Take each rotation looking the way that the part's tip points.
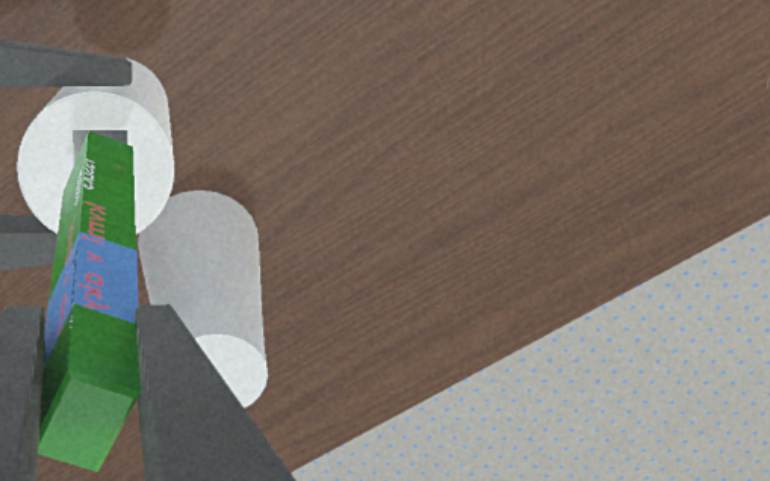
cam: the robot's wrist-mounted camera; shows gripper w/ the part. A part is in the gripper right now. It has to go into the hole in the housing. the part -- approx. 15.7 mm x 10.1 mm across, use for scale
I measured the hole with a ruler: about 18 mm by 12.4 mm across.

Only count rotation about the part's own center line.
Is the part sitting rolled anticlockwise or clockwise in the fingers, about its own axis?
clockwise
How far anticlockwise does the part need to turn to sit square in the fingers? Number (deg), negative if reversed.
21
